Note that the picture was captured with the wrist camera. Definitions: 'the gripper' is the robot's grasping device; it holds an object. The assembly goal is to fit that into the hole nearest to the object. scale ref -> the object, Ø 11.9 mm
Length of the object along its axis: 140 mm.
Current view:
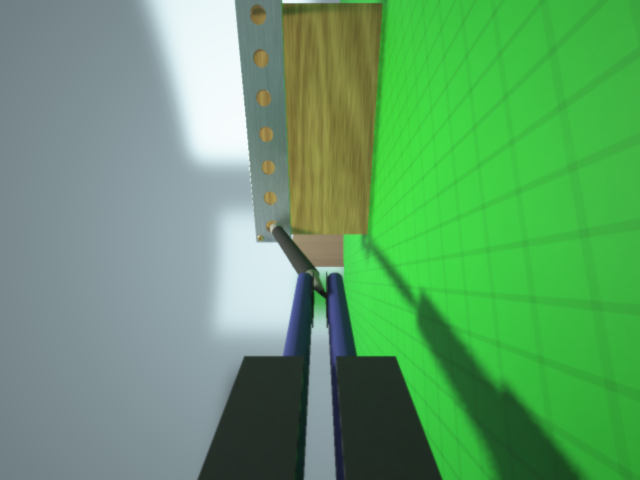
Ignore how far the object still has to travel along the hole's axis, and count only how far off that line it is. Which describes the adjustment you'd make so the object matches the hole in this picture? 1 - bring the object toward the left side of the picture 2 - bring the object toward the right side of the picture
1

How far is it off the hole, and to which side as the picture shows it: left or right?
3.9 mm to the right

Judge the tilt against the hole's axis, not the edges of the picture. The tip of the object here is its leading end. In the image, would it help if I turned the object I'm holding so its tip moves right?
Yes
